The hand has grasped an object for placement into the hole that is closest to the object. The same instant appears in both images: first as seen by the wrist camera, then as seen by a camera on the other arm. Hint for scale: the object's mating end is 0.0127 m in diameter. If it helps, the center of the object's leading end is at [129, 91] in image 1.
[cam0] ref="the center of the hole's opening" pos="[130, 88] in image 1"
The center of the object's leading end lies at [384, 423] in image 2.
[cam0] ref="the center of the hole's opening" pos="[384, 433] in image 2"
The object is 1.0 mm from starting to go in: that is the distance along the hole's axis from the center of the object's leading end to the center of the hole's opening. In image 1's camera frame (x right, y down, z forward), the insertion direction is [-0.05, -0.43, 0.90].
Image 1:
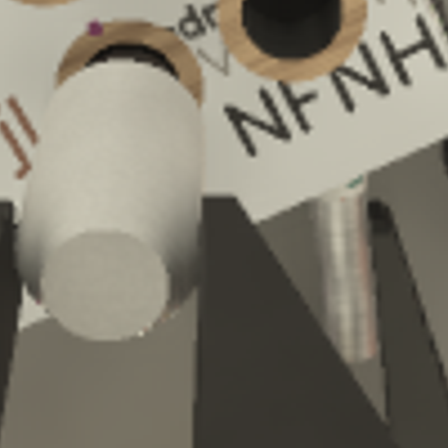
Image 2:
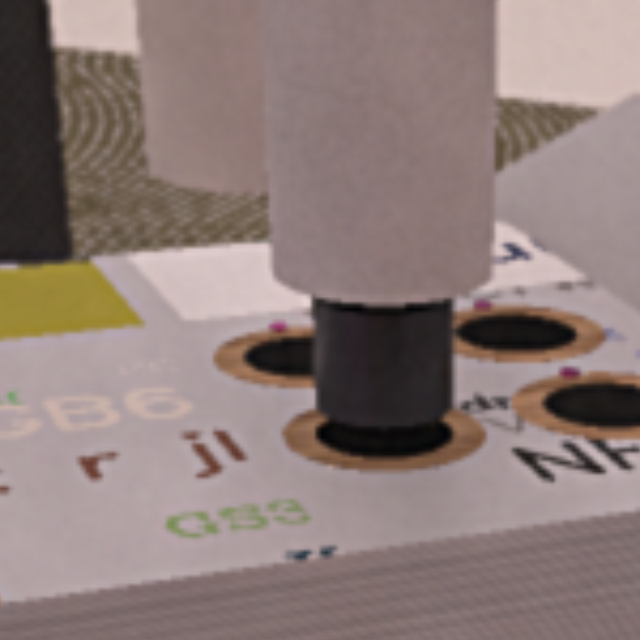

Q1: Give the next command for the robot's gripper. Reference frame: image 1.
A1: It's lined up and straight, so push it straight in.
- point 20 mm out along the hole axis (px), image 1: [121, 155]
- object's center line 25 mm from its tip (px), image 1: [119, 176]
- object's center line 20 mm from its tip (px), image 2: [382, 201]
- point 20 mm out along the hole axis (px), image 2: [382, 213]
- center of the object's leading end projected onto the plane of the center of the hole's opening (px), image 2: [384, 433]
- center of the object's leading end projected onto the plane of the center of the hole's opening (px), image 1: [130, 88]
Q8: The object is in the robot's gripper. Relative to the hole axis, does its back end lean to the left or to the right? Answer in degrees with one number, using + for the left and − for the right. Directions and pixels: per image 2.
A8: 0
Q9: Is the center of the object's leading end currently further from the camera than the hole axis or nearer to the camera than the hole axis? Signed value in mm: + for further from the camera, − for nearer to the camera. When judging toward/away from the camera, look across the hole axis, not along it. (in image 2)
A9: 0.0
